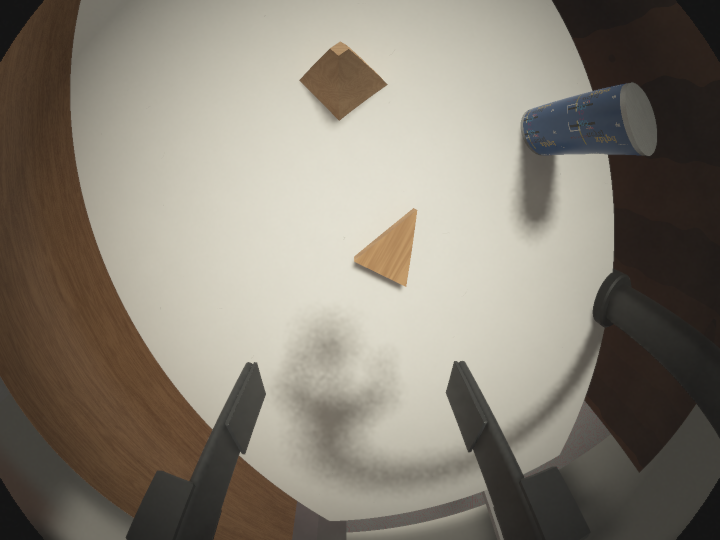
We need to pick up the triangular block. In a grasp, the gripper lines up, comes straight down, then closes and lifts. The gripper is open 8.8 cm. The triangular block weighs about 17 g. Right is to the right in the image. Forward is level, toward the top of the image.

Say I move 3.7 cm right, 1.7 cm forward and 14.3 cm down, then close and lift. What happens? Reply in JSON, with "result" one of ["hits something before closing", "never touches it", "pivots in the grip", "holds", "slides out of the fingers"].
{"result": "holds"}

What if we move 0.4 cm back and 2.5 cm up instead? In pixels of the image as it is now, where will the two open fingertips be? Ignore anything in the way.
(248, 423) and (463, 421)

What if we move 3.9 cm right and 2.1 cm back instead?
(345, 411) and (504, 394)

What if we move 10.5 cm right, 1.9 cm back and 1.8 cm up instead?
(484, 424) and (596, 388)

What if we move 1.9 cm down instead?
(272, 354) and (438, 353)
